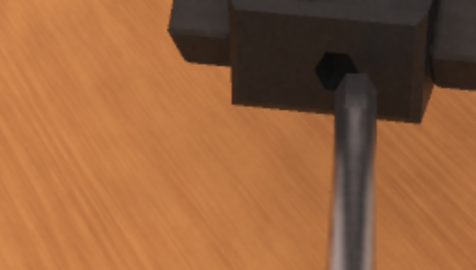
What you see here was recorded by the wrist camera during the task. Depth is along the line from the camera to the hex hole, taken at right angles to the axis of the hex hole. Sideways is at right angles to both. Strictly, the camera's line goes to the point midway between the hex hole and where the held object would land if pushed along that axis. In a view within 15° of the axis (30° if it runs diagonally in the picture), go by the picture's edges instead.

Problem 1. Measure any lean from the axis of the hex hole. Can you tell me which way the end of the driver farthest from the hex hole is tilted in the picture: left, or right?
Right
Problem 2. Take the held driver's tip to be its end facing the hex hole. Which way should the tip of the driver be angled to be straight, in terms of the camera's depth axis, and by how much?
Toward the camera, 6°
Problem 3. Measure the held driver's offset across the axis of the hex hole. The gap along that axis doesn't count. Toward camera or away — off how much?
1 mm toward the camera.
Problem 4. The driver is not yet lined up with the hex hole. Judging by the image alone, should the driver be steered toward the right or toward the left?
Toward the left
